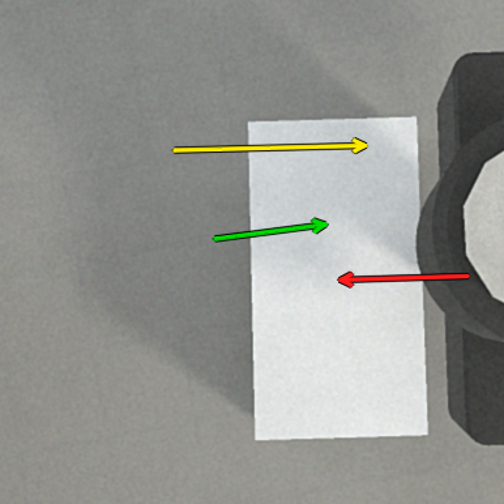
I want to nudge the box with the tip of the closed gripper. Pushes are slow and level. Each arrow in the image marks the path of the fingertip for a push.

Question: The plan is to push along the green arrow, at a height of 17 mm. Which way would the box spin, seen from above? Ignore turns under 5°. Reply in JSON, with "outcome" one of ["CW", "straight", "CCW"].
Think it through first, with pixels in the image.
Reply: The push goes from (215, 238) to (324, 224).
In the image, it goes mostly right.
The center of mass is at (337, 278).
The push's line passes above the center of mass.
Pushing right, above the center of mass, turns it clockwise.
Answer: {"outcome": "CW"}
